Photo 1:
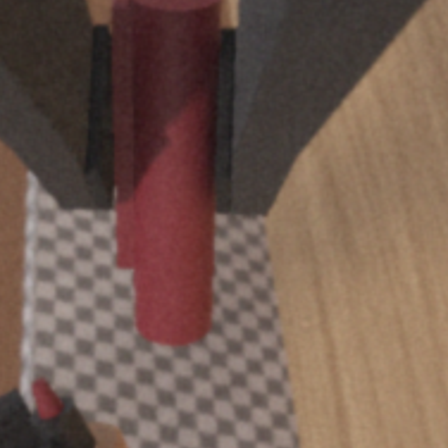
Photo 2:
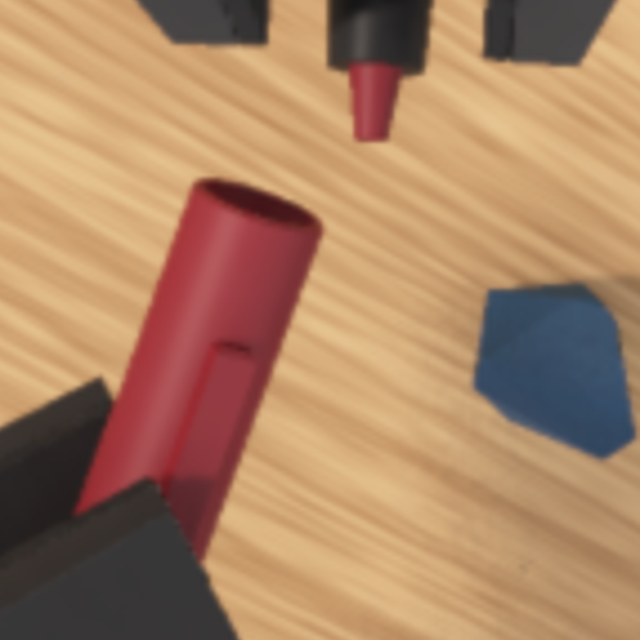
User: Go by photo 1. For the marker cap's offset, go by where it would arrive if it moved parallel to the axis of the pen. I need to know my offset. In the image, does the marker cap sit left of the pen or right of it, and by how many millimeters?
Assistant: Right of it, 21.4 mm
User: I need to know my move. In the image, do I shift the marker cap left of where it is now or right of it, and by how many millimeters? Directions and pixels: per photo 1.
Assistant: Left of it, 21.4 mm
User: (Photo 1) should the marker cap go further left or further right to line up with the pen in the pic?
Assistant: further left
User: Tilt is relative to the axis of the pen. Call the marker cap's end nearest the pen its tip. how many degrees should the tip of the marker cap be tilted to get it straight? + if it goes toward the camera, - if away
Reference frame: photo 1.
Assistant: +16°
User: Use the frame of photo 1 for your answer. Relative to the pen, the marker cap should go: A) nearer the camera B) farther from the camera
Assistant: B
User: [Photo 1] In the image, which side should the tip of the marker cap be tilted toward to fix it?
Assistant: Right
